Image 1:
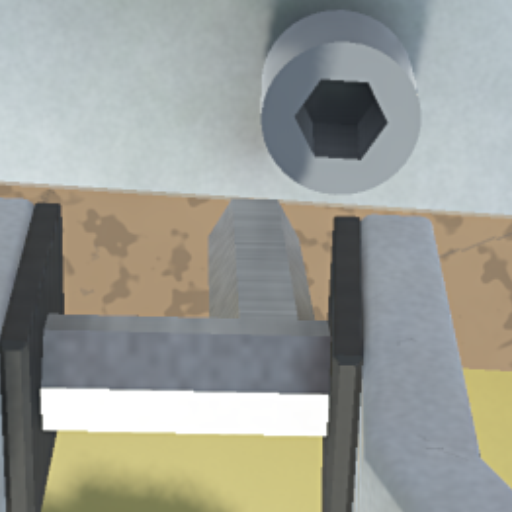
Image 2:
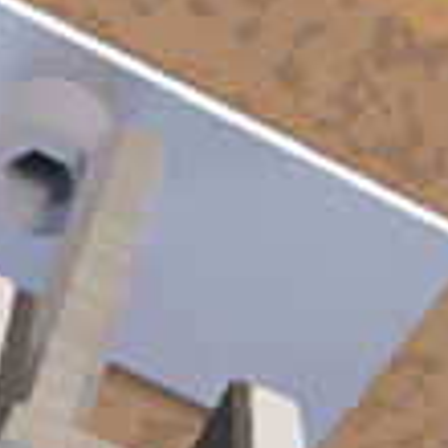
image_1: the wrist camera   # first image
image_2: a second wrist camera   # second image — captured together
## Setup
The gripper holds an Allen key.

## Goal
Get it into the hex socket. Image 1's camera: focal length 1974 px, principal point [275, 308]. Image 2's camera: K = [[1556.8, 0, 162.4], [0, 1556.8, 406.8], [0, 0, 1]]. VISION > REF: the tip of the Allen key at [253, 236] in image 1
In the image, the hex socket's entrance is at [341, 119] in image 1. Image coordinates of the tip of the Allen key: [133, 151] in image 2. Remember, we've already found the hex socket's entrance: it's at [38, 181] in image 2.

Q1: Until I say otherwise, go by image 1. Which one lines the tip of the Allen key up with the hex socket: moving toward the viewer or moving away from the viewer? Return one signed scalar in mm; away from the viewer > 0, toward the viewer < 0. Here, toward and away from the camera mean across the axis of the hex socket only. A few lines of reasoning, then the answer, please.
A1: Image 1: tip at [253, 236], hex socket at [341, 119]
Image 2: tip at [133, 151], hex socket at [38, 181]
Let g be the gap along the axis, d the offset away from image 1's camera, and s the offset to the right in image 1
s ≈ -8.7 mm
In image 1 it looks 10.0 mm out along the axis: 0.32 g + 0.95 d + 0.07 s = 10.0
In image 2 it looks -6.7 mm out along the axis: 0.55 g - 0.84 d - 0.03 s = -6.7
Solving: g = 2.9 mm, d = 10.2 mm
=> -10.2

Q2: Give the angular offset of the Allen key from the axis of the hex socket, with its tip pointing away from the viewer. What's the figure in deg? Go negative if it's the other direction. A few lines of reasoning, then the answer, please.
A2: Tip at [253, 236]
50 mm back along its center line: [269, 393]
If it were straight, that would be at [248, 492]
The difference has a component of 94.7 px toward the viewer
At about 12.48 px/mm, that's 94.7 / 12.48 = 7.6 mm
Its rear end leans asin(7.6 / 50) = 9° that way, so its tip points away from the viewer
=> 9

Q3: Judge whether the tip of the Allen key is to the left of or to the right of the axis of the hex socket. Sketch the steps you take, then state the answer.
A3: Tip at [253, 236], hex socket at [341, 119]
Gap along the axis ≈ 3.0 mm
Pushed straight in, it lands at [253, 224]
Its miss has a component of 91.4 px to the left
Scale that way ≈ 10.49 px/mm
Offset = 91.4 / 10.49 = 8.7 mm
=> left

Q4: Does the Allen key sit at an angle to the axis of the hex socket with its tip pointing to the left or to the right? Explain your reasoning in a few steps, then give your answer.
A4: Tip at [253, 236]
50 mm back along its center line: [269, 393]
If it were straight, that would be at [248, 492]
The difference has a component of 25.8 px to the right
At about 14.04 px/mm, that's 25.8 / 14.04 = 1.8 mm
Its rear end leans asin(1.8 / 50) = 2° that way, so its tip points to the left
=> left
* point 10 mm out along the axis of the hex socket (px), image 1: [344, 154]
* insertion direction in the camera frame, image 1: [0.00, -0.40, 0.92]
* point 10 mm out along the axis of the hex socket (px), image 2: [22, 228]
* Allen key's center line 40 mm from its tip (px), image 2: [44, 409]
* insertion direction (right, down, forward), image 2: [0.11, -0.63, 0.77]
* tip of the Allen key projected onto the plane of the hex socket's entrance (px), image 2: [137, 137]
